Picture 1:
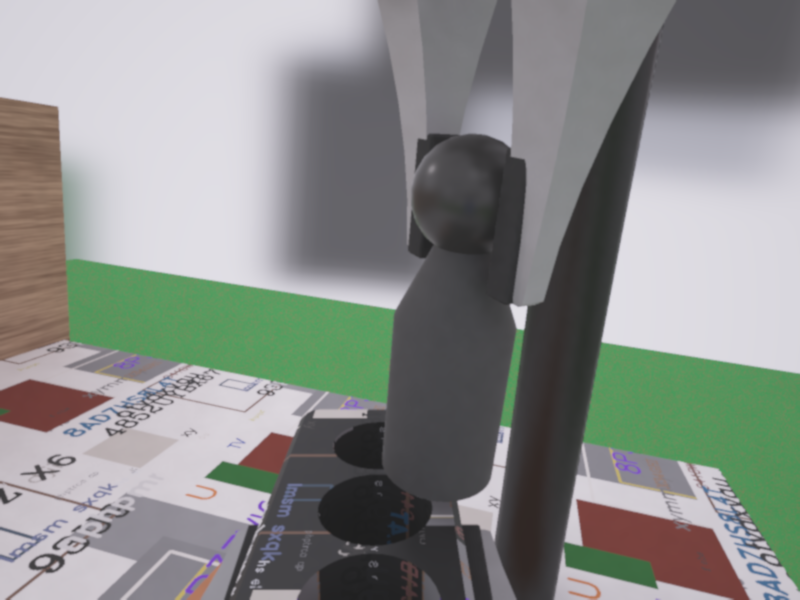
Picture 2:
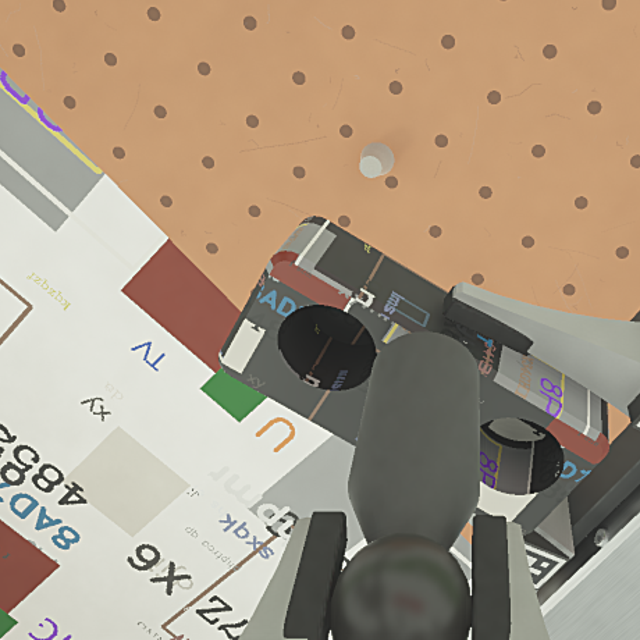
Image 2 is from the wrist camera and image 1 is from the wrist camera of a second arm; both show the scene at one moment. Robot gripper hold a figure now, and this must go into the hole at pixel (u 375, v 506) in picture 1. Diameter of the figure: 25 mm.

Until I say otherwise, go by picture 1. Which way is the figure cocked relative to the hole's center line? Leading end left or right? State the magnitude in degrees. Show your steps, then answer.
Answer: Leading end at (436, 464)
50 mm back along its center line: (463, 253)
If it were straight, that would be at (440, 246)
The difference has a component of 20.0 px right
At about 5.0 px/mm, that's 20.0 / 5.0 = 4.0 mm
Its tail end leans asin(4.0 / 50) = 5° that way, so its leading end points left
Answer: left, 5°
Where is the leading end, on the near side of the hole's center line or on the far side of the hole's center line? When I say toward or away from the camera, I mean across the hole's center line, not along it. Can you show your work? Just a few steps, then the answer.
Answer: Picture 1: leading end at (436, 464), hole at (375, 506)
Picture 2: leading end at (425, 375), hole at (422, 404)
Let g be the gap along the axis, d the offset away from picture 1's camera, and s the offset to the right in picture 1
s ≈ 13.8 mm
In picture 1 it looks 8.5 mm out along the axis: 0.82 g + 0.58 d - 0.04 s = 8.5
In picture 2 it looks -1.2 mm across the axis (right is positive): -0.96 d + 0.27 s = -1.2
Solving: g = 7.4 mm, d = 5.1 mm
Answer: far side
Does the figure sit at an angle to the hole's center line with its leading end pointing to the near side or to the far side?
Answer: far side
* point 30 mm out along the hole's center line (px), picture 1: (373, 380)
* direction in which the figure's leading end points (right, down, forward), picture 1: [-0.08, 0.93, 0.35]
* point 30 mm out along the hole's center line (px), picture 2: (393, 493)
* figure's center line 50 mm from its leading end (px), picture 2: (407, 551)
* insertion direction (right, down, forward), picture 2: [0.14, -0.42, 0.90]
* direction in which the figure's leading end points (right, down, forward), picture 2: [0.00, -0.42, 0.91]
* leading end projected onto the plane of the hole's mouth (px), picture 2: (431, 357)
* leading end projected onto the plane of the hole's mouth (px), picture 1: (436, 492)
